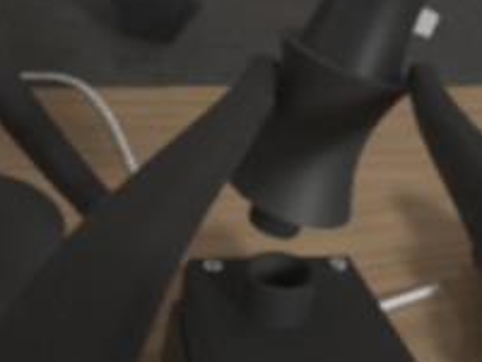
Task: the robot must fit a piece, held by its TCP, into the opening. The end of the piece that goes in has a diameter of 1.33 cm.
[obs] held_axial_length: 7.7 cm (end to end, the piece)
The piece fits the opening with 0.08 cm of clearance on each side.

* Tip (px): (272, 224)
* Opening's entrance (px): (280, 269)
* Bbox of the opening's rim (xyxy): [249, 253, 311, 287]
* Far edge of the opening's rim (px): (283, 253)
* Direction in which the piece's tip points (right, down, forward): [-0.41, 0.89, 0.20]
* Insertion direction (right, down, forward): [-0.22, 0.95, 0.24]
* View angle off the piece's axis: 64°
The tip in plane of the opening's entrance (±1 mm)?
No
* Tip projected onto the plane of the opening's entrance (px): (265, 259)
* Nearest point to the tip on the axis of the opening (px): (288, 233)
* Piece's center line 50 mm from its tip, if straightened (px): (314, 21)
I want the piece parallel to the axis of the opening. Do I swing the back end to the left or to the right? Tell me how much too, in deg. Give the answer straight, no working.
Left, 12°
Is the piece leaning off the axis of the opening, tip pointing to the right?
No
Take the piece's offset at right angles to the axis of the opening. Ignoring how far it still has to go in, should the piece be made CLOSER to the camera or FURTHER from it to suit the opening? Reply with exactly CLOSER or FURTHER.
CLOSER
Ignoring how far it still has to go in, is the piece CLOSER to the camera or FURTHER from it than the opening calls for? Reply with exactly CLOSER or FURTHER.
FURTHER
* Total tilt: 12°
